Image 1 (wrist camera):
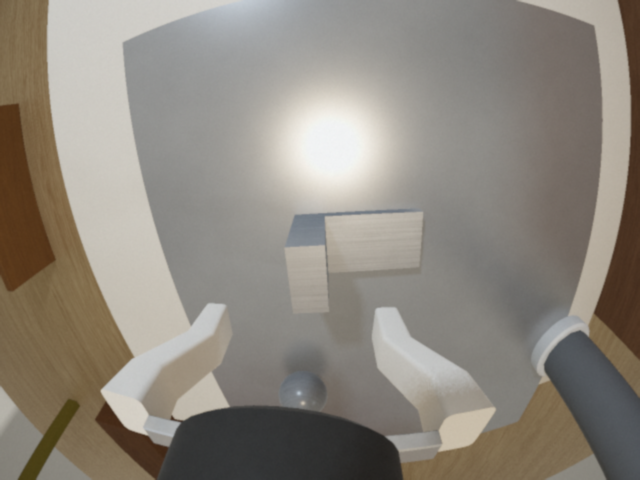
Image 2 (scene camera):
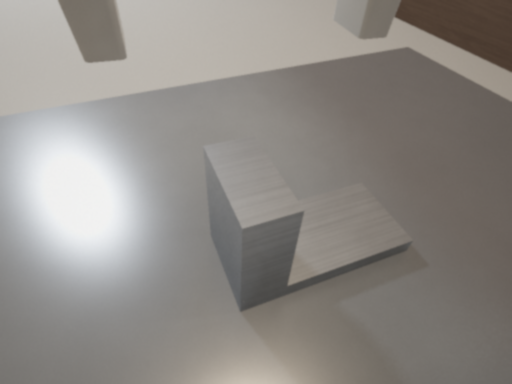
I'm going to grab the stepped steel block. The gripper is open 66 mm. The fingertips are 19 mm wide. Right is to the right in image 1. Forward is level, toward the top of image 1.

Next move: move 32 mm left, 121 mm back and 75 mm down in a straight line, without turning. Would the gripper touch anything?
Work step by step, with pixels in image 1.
Path of the gripper's tip: (300, 324) to (275, 373)
Height above the table: 110 mm to 35 mm
Nothing is in the way.
Answer: No.
